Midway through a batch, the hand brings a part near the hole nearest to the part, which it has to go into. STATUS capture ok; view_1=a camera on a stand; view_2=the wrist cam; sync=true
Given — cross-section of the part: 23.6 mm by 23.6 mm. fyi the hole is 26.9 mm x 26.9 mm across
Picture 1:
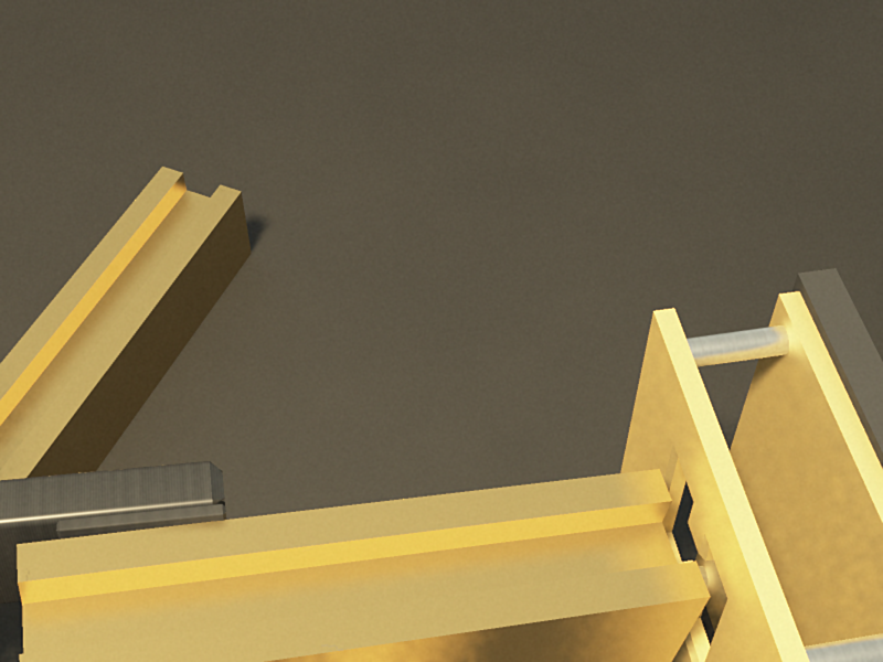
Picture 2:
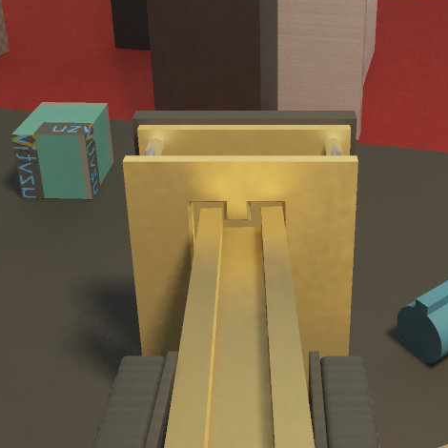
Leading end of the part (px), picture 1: (663, 568)
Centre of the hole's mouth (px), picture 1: (685, 562)
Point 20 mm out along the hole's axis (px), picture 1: (568, 581)
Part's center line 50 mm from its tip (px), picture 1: (365, 610)
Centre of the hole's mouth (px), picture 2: (237, 242)
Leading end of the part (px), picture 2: (242, 244)
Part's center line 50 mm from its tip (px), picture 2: (241, 346)
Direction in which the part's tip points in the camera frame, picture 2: [-0.05, -0.26, 0.96]
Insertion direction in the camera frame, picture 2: [0.00, -0.39, 0.92]
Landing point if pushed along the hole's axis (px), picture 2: (243, 235)
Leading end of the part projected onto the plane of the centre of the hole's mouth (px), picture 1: (690, 564)

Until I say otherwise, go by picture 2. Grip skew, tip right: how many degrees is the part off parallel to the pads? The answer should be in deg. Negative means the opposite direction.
-3

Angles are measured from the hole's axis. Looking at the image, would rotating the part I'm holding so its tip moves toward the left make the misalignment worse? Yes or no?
Yes

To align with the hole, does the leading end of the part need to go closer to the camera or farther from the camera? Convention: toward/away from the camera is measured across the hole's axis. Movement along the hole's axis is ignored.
Farther

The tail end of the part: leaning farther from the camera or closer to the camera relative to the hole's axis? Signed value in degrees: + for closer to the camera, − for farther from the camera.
8

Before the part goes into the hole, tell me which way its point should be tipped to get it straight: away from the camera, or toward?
Toward

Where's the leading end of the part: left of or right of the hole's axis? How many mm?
Right, 1 mm

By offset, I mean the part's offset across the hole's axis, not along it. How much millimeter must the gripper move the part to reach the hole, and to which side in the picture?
1 mm to the left

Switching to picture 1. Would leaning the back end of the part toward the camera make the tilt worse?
Yes

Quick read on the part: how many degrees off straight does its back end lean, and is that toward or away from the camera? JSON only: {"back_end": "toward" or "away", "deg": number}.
{"back_end": "toward", "deg": 8}
